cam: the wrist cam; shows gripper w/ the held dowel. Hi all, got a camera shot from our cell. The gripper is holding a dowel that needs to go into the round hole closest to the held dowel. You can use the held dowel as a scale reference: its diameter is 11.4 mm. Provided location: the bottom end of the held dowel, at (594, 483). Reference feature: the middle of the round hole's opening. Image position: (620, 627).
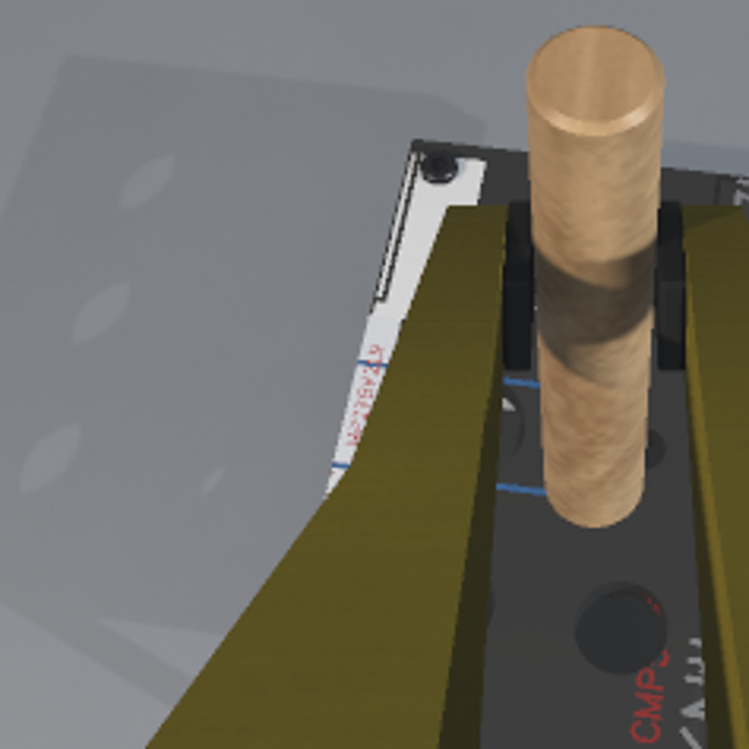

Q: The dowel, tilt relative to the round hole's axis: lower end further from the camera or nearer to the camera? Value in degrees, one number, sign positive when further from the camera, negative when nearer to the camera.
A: 0
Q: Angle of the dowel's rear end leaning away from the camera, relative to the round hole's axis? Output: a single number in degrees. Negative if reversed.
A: 0
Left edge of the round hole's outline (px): (573, 626)
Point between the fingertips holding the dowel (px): (594, 241)
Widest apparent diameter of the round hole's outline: 95 px
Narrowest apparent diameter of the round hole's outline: 92 px
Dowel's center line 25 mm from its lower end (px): (594, 379)
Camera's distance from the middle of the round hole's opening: 25.3 cm
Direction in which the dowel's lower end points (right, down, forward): [0.00, 0.62, 0.78]
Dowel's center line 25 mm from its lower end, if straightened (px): (594, 379)
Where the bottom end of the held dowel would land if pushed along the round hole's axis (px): (593, 626)
